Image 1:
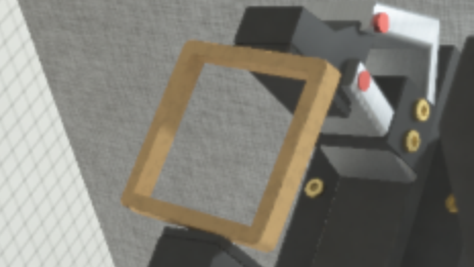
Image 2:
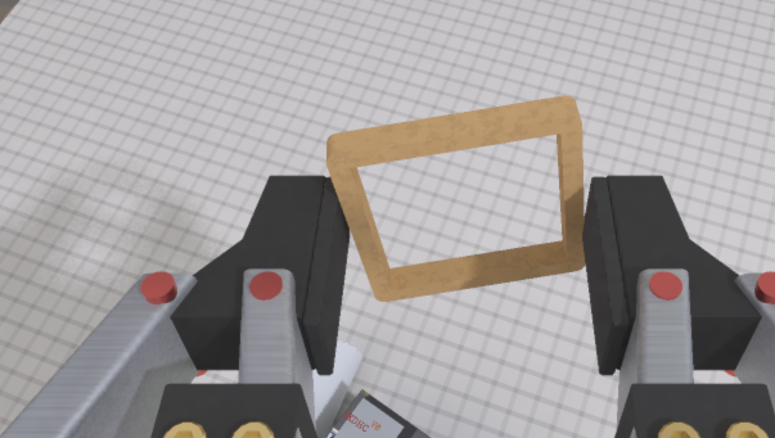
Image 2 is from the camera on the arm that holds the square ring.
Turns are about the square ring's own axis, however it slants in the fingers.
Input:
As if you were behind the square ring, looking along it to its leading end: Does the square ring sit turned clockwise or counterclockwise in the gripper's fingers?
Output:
counterclockwise

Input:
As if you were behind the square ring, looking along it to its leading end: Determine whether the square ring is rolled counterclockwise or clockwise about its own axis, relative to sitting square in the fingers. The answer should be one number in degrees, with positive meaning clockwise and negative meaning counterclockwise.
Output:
-7.1

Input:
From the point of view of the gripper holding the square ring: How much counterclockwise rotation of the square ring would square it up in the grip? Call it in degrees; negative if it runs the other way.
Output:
-7.1

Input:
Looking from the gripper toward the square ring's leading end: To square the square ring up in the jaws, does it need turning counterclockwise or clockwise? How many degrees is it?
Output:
clockwise, 7.1°
